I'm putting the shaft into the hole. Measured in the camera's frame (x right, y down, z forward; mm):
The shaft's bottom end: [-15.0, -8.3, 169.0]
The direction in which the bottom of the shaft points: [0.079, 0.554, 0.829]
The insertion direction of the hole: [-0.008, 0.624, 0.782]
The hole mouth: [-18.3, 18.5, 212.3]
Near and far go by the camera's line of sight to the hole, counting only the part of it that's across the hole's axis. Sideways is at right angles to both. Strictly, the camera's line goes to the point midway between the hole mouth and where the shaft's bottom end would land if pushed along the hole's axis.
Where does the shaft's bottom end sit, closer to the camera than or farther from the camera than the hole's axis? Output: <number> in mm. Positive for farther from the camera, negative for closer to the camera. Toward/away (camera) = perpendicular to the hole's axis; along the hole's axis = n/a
-6.4
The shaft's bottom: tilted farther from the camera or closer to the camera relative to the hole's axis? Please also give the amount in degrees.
Farther, 4°
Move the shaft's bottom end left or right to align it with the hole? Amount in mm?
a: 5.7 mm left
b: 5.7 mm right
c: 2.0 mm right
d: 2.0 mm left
d
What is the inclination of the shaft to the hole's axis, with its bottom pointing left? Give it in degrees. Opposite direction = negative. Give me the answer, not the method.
-6
